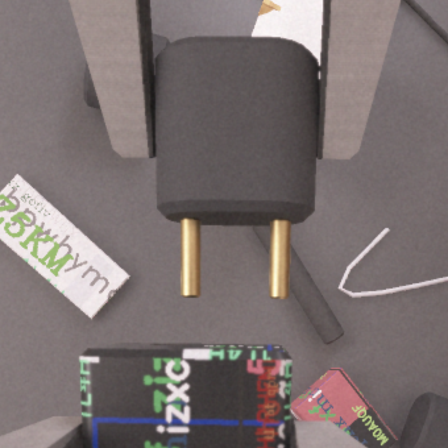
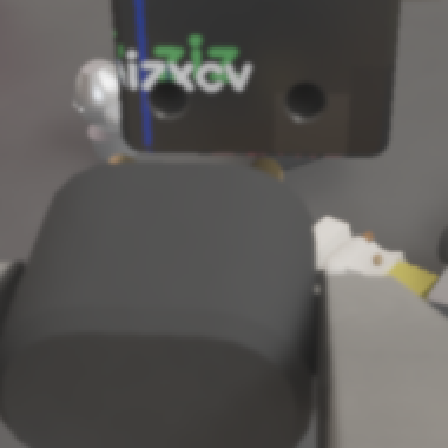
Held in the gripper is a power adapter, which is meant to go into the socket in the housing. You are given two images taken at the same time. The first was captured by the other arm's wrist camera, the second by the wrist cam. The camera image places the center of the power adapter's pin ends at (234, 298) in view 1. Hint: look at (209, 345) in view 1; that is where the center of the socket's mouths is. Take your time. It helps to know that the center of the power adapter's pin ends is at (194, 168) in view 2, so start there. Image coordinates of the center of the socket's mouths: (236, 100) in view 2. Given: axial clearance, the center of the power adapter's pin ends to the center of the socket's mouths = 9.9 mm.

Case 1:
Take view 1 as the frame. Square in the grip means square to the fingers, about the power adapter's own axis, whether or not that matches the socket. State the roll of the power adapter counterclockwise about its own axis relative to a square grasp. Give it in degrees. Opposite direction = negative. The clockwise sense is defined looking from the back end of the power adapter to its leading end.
0
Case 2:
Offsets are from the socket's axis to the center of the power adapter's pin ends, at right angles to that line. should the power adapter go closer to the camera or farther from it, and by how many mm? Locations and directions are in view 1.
closer to the camera, 4.8 mm
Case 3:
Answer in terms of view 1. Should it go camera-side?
Yes.
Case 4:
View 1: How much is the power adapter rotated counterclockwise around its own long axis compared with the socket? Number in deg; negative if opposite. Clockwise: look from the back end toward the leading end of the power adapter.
0
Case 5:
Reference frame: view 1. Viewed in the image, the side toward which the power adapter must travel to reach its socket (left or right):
Left
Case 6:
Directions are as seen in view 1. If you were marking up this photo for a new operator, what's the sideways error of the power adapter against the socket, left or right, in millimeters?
Right, 5.4 mm
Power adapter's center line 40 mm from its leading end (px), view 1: (236, 97)
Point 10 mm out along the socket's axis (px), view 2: (231, 135)
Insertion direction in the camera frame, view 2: [0.07, -0.59, 0.81]
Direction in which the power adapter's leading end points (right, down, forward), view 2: [0.07, -0.59, 0.81]
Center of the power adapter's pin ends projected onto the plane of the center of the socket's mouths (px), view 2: (201, 133)
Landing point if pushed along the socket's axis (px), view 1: (234, 344)
